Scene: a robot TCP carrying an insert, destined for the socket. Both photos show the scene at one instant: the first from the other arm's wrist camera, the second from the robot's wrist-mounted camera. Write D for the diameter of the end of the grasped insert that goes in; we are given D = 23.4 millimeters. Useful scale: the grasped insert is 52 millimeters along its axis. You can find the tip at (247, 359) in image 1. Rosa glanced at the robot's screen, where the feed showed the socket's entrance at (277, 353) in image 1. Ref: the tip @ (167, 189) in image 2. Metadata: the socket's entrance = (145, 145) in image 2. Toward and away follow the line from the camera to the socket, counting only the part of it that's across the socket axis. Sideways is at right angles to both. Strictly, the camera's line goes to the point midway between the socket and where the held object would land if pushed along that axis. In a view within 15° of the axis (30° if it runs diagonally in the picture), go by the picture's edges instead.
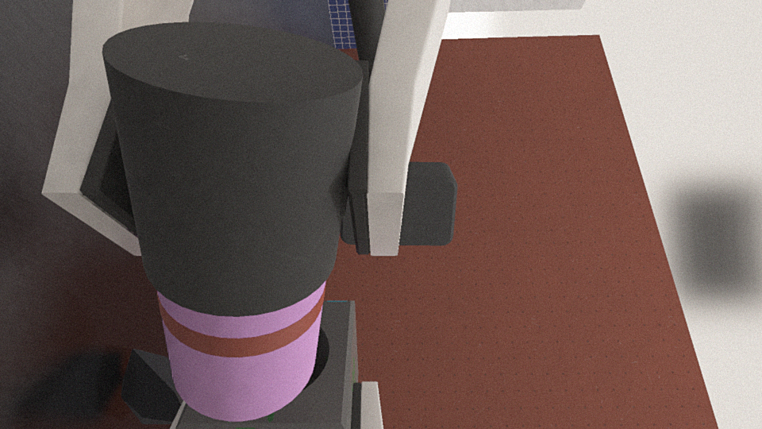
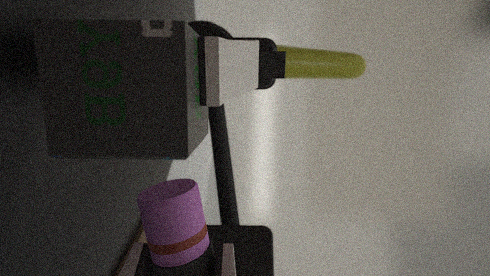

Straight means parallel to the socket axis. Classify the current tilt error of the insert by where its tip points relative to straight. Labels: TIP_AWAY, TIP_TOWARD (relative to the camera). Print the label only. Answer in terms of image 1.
TIP_AWAY
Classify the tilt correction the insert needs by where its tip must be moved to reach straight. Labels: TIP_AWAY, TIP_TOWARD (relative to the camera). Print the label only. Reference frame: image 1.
TIP_TOWARD
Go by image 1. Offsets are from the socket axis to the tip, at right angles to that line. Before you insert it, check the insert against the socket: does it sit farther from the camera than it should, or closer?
Closer
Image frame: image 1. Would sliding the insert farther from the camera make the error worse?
No
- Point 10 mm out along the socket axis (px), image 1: (271, 324)
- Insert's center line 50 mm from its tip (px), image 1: (243, 73)
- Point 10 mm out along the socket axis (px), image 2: (147, 176)
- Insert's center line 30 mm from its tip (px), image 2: (183, 257)
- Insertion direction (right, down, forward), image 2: [0.01, -0.98, -0.19]
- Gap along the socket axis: 21.2 mm
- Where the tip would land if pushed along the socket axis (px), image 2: (165, 135)
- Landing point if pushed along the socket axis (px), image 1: (265, 425)
